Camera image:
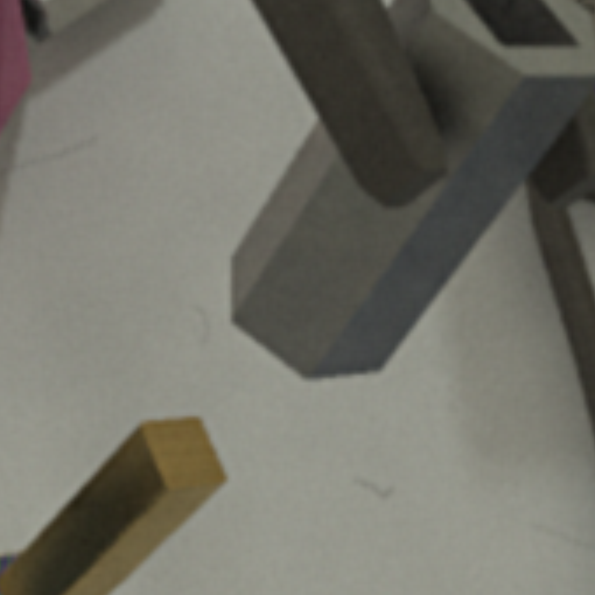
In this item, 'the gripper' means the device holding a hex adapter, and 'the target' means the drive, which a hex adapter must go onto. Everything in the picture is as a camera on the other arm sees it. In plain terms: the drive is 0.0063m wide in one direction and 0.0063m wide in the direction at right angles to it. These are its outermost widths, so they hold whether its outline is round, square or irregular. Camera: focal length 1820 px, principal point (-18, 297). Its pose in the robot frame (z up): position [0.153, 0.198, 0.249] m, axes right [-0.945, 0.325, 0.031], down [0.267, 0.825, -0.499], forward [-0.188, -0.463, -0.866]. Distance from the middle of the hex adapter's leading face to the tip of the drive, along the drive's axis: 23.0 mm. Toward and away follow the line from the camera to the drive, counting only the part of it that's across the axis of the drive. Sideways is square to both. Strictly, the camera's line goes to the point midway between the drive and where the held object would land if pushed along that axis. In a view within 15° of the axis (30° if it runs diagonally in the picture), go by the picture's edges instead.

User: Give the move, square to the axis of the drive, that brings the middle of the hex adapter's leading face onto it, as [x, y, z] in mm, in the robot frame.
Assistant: [-4.2, -1.9, -1.9]
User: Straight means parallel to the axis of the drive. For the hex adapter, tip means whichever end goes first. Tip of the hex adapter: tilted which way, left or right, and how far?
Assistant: 8° to the right
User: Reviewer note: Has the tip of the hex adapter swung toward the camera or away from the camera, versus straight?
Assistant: The tip has swung 2° toward the camera.
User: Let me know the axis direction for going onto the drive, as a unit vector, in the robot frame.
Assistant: [0.41, 0.00, -0.91]
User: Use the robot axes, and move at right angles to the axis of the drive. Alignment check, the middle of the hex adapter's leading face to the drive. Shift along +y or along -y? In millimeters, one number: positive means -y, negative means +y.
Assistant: 1.9
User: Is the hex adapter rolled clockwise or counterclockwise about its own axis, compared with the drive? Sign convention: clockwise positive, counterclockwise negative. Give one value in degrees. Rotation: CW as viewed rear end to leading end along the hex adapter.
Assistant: 0
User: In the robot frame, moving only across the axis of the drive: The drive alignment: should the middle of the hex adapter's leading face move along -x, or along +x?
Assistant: -x
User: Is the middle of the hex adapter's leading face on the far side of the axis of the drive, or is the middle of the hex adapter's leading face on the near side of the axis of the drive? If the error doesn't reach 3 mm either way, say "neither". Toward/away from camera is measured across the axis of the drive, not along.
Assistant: Near side
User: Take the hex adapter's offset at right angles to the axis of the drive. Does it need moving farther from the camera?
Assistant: Yes.
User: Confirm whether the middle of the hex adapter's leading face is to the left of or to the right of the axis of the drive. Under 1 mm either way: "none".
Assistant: none
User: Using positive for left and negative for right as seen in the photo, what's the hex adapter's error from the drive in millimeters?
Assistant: +0.7 mm
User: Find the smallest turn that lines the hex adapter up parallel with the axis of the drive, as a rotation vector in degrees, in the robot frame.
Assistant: [-7, -2, -3]
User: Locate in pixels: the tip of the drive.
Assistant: (184, 451)
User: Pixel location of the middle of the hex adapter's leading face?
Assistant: (302, 317)
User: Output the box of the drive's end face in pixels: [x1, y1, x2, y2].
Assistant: [138, 415, 229, 489]
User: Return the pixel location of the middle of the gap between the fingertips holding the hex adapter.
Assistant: (500, 189)
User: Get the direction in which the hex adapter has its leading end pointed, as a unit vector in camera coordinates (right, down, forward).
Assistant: [-0.33, 0.66, 0.67]
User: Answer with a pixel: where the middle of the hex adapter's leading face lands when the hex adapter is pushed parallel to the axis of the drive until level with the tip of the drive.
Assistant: (147, 477)
